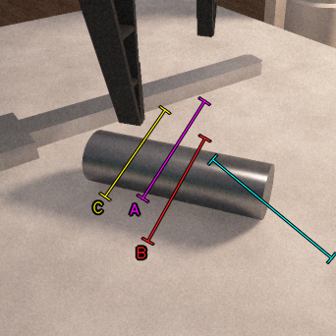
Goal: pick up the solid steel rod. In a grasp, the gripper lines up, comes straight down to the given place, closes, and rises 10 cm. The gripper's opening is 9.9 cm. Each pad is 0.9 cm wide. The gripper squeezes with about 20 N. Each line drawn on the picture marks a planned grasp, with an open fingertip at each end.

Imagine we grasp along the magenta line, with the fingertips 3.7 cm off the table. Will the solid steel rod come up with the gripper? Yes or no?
No
